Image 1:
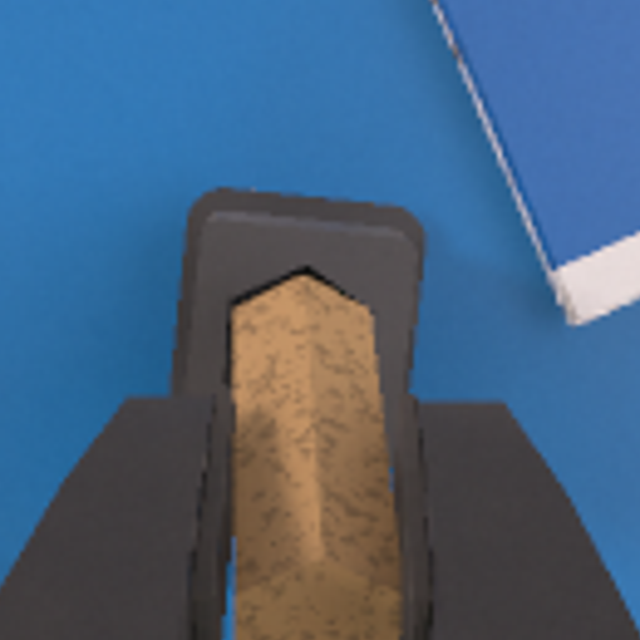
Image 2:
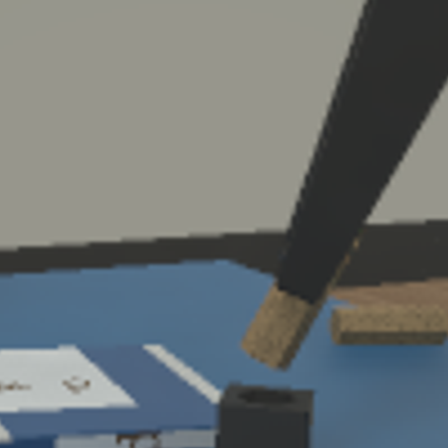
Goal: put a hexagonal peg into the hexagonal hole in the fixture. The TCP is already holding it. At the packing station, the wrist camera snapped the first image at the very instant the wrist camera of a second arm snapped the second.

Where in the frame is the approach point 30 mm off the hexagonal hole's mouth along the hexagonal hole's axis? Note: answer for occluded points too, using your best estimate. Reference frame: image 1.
[302, 401]

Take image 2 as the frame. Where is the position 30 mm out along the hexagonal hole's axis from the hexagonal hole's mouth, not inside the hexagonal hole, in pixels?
[276, 260]

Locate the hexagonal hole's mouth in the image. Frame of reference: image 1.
[298, 348]

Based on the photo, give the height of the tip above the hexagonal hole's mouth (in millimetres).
8.6 mm

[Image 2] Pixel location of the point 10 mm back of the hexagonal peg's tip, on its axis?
[285, 317]

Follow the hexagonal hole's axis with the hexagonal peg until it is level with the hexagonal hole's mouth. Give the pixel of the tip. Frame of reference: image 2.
[260, 396]

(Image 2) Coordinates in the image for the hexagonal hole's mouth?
[267, 397]

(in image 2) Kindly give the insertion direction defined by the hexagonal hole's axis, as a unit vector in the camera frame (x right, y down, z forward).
[-0.05, 0.96, 0.28]

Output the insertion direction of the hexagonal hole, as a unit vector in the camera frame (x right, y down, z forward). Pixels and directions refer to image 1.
[0.03, -0.01, 1.00]

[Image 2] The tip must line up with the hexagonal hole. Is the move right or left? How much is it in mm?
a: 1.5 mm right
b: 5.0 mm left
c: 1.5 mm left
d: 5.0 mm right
a

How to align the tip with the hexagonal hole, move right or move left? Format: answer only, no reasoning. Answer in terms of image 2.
right

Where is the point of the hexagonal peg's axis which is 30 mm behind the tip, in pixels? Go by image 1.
[315, 590]

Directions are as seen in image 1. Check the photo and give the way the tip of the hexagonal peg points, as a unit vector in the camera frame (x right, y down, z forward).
[0.01, -0.42, 0.91]

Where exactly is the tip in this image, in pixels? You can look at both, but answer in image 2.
[263, 358]

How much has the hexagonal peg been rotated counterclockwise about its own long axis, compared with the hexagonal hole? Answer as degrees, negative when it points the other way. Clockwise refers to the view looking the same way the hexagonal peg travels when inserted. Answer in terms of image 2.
5

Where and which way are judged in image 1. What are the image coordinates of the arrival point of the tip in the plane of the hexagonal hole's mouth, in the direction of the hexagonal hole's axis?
[300, 330]

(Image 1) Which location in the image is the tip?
[301, 342]

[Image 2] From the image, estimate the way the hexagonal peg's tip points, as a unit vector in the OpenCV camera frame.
[-0.46, 0.85, 0.25]

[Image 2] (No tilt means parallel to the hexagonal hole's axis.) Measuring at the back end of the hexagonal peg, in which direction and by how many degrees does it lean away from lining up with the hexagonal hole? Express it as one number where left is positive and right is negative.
-25°

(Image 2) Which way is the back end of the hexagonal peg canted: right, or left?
It's canted right.
